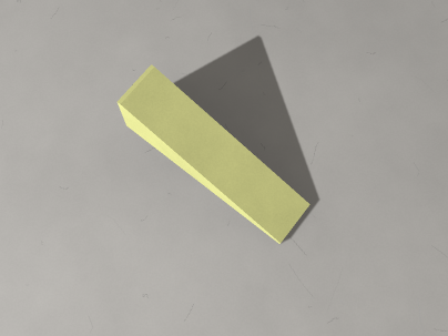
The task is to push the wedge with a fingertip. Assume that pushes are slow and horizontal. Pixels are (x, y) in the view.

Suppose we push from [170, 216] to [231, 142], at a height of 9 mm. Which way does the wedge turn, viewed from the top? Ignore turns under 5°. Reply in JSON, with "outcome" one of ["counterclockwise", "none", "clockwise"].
{"outcome": "counterclockwise"}
